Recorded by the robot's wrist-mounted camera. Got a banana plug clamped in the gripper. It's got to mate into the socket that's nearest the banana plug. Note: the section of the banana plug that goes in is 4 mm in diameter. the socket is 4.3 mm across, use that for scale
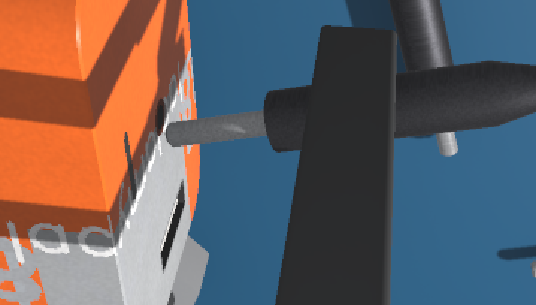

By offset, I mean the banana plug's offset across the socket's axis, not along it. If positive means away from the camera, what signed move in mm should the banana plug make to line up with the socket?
+5.0 mm
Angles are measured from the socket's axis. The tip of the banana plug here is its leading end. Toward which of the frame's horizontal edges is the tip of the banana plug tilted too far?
Toward the bottom edge
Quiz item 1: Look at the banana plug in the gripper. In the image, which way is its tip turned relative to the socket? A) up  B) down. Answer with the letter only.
B
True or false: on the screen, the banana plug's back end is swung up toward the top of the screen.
True
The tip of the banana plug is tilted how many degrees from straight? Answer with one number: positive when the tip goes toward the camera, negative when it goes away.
-13°
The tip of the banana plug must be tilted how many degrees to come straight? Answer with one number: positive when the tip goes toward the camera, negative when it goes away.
+13°
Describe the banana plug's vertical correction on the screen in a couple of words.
Move it up
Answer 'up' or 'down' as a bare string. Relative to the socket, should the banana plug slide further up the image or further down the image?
up
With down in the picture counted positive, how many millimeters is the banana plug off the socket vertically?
2.8 mm
